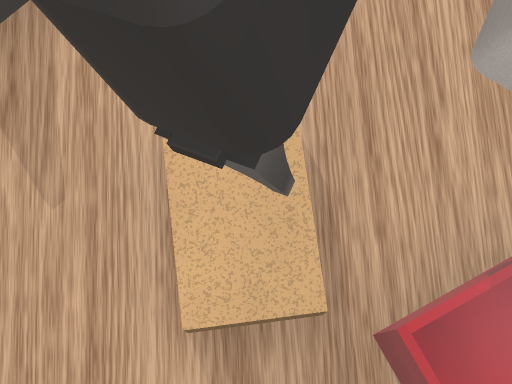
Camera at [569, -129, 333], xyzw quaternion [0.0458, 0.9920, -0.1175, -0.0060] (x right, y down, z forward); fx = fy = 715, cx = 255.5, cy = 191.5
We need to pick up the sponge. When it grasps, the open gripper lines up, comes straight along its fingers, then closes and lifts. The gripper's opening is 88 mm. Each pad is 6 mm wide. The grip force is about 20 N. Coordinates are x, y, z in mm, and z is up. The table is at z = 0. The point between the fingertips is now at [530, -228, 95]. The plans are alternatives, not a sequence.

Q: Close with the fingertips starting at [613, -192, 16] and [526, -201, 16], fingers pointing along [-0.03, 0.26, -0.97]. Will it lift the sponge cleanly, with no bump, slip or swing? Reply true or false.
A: true

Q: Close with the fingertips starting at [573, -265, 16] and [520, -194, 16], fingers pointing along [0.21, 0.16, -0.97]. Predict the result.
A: It slips out as the fingers close.

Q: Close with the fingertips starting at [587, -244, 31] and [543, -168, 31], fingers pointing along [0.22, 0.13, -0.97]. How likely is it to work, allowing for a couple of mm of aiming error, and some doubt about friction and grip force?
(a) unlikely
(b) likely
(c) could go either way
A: a
